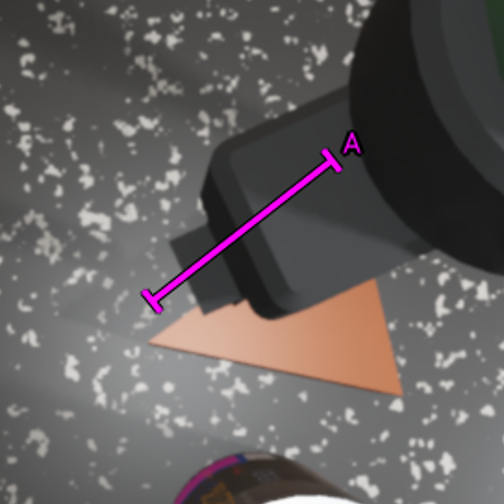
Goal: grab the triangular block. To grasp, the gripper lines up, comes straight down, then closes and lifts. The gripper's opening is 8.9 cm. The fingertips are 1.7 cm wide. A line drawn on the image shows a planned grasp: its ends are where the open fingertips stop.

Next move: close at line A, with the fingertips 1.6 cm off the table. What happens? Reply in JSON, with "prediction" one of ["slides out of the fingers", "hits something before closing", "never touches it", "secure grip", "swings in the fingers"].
{"prediction": "never touches it"}
